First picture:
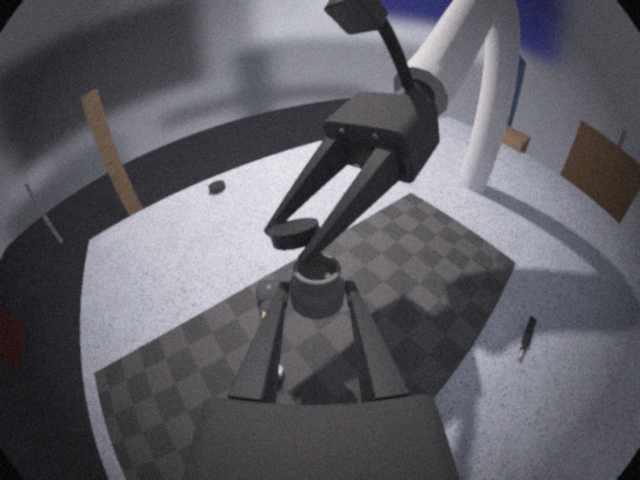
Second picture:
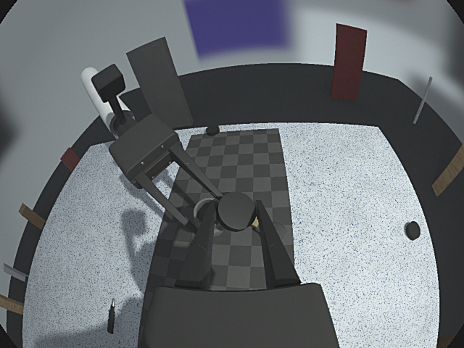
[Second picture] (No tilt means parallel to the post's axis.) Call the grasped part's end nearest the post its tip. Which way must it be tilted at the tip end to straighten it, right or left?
right

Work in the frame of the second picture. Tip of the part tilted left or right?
Left

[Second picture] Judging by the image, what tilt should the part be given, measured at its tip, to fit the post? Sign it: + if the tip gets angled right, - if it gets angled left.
16°

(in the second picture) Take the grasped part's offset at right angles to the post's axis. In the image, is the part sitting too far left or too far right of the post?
Right

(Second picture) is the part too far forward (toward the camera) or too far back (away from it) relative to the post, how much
too far forward, 11.8 mm

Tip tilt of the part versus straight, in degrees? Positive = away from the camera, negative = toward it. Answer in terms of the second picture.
+5°
